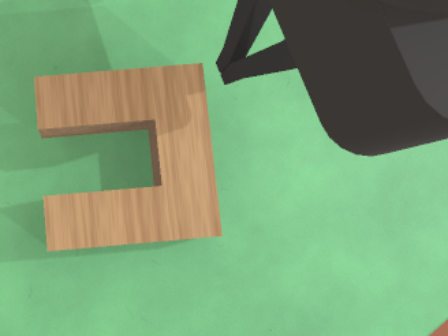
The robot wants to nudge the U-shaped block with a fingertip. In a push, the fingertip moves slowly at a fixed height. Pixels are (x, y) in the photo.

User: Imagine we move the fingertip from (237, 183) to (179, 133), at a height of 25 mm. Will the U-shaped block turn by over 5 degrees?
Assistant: Yes
